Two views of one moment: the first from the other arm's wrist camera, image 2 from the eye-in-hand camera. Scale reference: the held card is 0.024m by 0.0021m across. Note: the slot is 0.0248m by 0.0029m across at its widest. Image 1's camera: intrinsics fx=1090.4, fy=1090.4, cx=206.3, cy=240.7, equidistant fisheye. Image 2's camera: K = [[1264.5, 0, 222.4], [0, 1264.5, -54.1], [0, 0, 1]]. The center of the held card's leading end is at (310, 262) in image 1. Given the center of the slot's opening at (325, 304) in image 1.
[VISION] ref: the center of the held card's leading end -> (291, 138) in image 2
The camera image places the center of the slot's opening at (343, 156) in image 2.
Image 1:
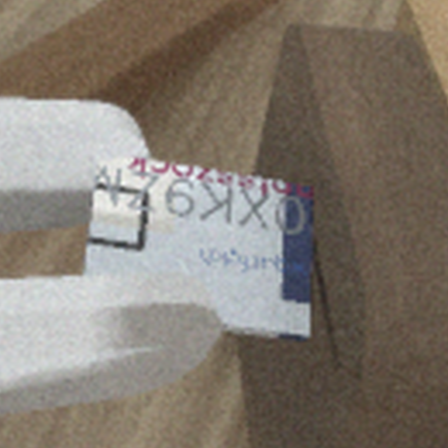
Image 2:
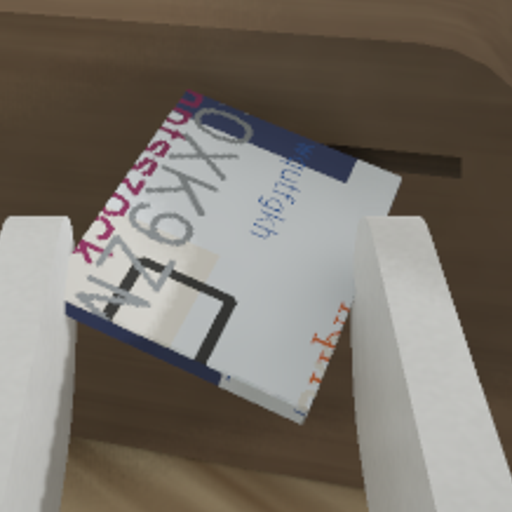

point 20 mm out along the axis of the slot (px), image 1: (186, 300)
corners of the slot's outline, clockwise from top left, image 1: (314, 236), (341, 366), (336, 379), (310, 249)
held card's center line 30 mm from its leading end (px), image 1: (103, 230)
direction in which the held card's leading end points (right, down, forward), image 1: [0.98, 0.15, 0.16]
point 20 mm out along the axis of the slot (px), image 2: (300, 296)
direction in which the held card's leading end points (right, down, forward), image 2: [0.36, -0.44, 0.82]
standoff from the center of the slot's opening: 2.2 mm
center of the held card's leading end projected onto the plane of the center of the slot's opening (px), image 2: (296, 125)
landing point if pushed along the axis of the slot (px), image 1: (325, 262)
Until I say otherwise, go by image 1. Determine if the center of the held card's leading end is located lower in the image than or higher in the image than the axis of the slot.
higher
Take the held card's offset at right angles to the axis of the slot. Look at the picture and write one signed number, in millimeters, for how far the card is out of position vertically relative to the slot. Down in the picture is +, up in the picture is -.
-6.0 mm
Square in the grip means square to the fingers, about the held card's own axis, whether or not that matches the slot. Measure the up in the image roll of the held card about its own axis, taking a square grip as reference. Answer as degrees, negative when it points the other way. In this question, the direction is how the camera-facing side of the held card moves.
-12
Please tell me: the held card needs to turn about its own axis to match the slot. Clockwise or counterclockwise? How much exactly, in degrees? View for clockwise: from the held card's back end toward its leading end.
counterclockwise, 17 degrees
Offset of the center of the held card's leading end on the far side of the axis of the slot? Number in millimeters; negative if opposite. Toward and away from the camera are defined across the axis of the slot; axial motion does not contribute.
0.7
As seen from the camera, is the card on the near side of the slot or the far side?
far
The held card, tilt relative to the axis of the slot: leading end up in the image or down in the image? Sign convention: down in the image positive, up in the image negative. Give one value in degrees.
6
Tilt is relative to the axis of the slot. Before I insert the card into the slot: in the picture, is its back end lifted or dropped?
Lifted
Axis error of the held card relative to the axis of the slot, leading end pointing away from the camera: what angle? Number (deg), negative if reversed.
0
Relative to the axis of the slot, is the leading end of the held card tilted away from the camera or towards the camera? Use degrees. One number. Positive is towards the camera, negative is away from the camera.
0
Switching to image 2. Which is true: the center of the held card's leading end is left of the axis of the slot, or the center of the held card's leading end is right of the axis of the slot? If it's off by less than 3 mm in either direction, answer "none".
left
